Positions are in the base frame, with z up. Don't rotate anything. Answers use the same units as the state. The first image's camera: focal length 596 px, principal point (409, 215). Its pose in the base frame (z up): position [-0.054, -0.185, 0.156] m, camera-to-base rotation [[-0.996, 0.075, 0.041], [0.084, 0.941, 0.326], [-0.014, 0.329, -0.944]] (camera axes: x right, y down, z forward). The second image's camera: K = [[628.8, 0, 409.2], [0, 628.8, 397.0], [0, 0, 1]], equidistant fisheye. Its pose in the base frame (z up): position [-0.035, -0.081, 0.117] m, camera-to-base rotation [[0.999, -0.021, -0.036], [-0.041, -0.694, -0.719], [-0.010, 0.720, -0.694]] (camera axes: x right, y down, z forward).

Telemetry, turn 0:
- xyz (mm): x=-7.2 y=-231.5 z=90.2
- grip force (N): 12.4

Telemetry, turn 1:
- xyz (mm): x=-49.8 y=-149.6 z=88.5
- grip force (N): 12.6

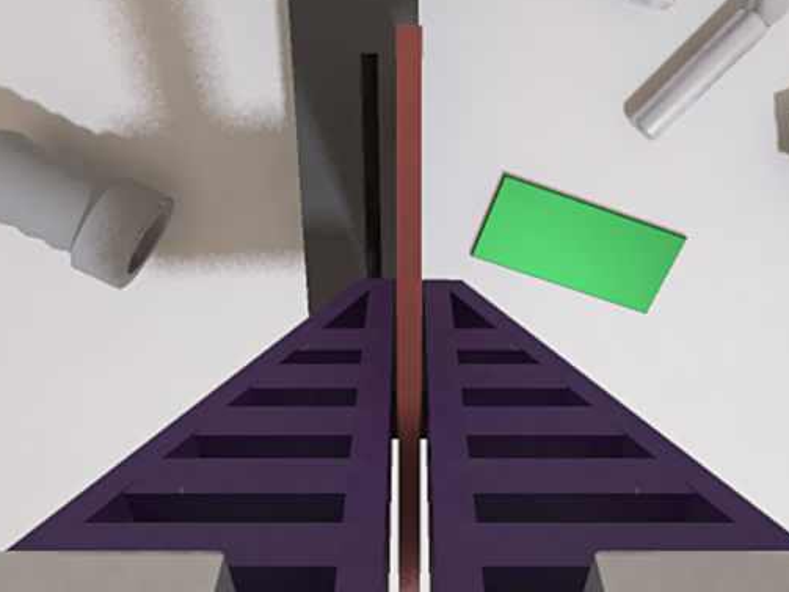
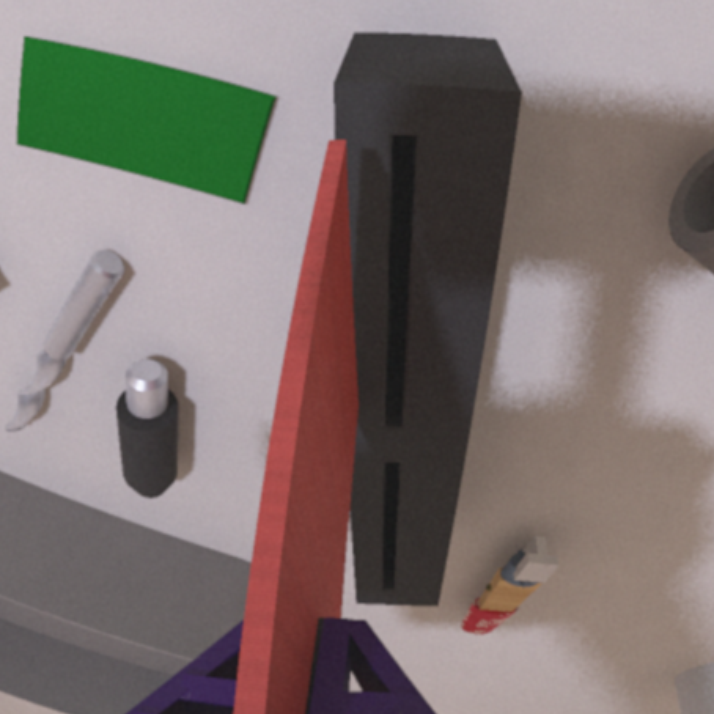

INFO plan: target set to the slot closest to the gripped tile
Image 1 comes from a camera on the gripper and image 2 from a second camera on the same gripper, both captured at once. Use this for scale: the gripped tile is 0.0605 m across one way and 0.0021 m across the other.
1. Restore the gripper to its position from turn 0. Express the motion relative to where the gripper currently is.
x=42.6 y=-81.9 z=1.7

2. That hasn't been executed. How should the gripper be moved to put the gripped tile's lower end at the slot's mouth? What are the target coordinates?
x=-42.1 y=-155.7 z=82.6
